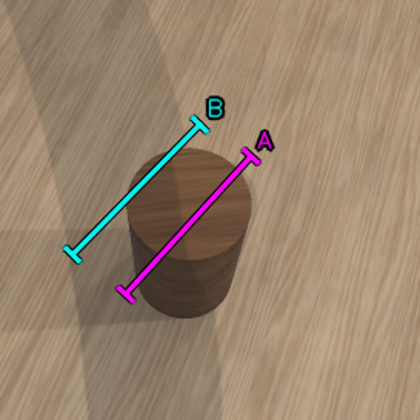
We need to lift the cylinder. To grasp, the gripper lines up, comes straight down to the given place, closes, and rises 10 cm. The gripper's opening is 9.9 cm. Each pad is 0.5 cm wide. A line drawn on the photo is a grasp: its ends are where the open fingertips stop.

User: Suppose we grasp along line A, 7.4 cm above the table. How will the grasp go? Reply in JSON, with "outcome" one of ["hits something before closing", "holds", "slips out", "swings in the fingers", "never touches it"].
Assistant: {"outcome": "holds"}
